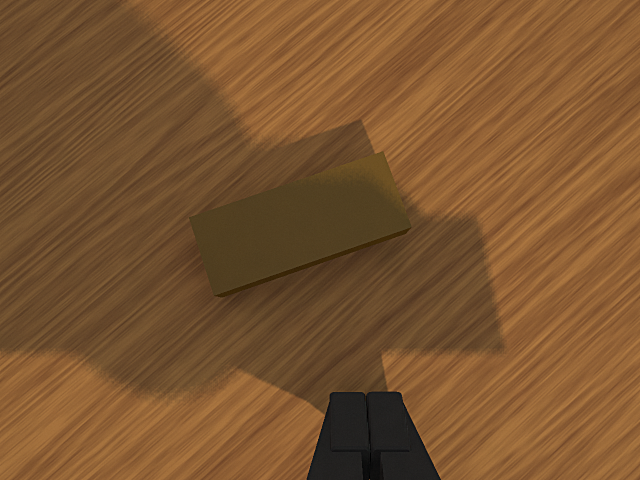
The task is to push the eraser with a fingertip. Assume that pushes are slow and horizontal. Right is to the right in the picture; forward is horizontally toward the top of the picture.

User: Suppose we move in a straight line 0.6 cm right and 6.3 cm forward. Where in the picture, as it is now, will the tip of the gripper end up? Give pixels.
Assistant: (384, 170)

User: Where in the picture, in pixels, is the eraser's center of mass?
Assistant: (300, 225)

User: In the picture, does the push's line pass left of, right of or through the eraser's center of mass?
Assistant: Right of it

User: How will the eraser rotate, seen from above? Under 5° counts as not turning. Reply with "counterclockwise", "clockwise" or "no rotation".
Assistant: counterclockwise
